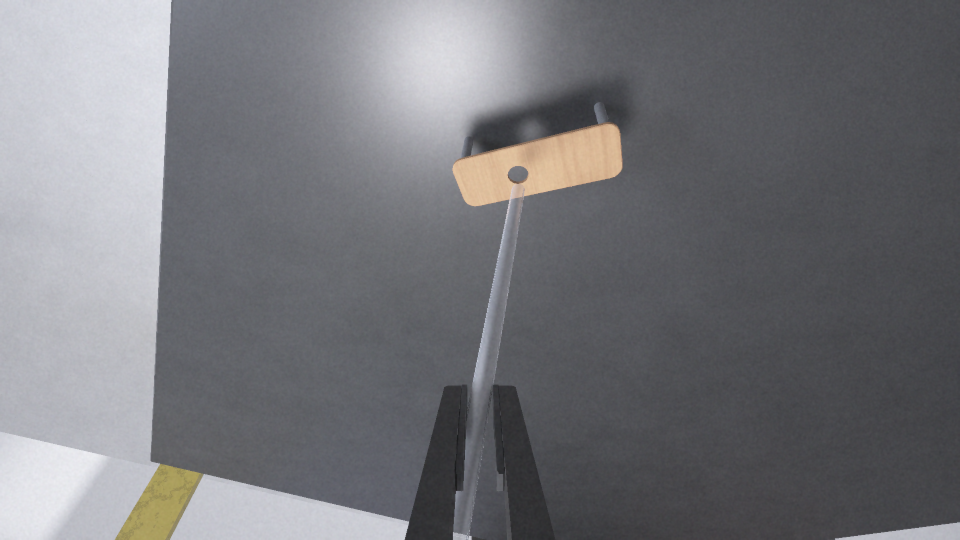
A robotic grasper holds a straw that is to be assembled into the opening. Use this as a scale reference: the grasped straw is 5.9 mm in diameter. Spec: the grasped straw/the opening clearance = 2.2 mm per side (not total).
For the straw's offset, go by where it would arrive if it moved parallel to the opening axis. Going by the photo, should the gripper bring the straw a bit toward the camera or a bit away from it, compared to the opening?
A bit away from the camera, 4.6 mm.
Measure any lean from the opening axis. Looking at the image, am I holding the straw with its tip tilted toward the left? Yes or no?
No
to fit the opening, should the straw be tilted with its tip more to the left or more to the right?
left
